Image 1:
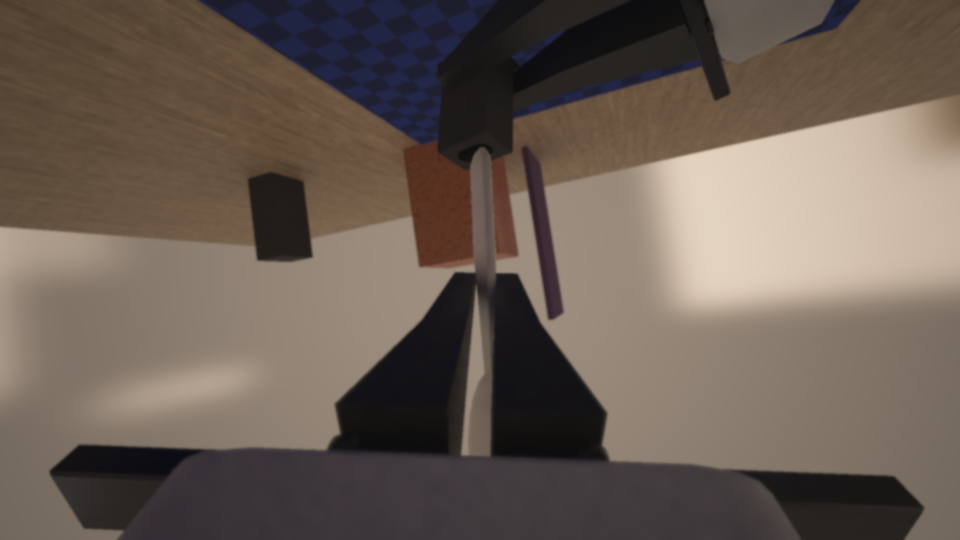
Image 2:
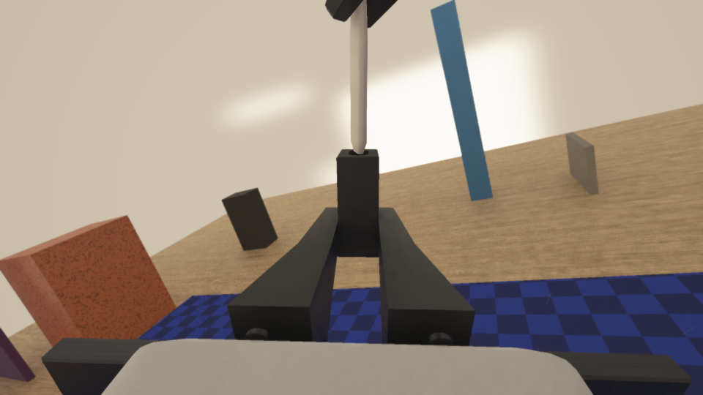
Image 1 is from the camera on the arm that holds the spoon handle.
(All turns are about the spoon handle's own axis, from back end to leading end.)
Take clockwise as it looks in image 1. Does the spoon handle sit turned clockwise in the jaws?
Yes
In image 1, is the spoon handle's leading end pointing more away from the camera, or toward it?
Away
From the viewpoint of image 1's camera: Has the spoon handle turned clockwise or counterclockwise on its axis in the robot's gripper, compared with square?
Clockwise
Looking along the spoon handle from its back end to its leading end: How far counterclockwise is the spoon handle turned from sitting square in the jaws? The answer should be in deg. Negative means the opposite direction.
-31
